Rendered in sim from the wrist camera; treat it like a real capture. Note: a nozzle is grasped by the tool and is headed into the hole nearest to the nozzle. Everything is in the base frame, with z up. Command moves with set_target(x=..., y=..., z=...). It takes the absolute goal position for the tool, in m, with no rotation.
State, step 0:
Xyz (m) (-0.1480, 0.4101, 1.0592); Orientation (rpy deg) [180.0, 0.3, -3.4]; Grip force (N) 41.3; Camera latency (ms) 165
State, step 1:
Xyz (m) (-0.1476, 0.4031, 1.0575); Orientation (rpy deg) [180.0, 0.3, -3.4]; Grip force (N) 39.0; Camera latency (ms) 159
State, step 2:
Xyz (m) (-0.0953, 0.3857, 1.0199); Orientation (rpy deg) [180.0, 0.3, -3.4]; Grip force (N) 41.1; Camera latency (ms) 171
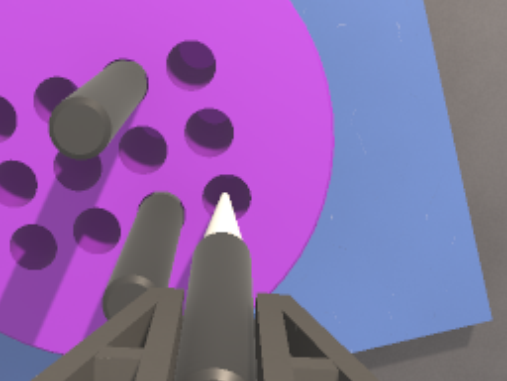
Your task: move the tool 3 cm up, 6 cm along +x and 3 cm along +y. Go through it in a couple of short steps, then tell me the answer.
Now at (-0.0953, 0.3857, 1.0199)
Move by (0.0600, 0.0300, 0.0300)
x: -0.0953 + 0.0600 = -0.0353
y: 0.3857 + 0.0300 = 0.4157
z: 1.0199 + 0.0300 = 1.0499
=> set_target(x=-0.0353, y=0.4157, z=1.0499)
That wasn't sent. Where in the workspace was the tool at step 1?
(-0.1476, 0.4031, 1.0575)
